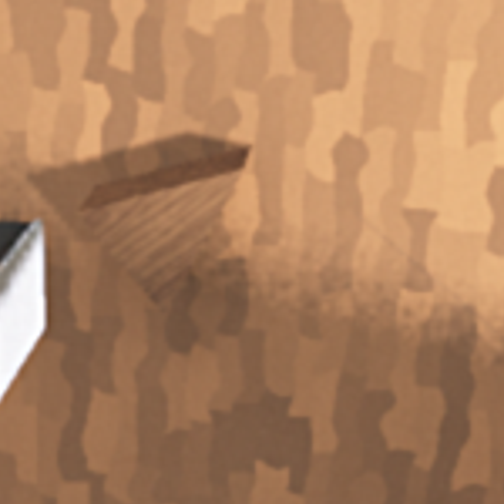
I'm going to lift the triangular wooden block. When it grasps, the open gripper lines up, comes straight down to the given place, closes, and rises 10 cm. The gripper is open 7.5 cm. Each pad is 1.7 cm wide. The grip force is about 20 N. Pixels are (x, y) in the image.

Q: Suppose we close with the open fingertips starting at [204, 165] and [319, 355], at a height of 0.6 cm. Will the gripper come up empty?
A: Yes.
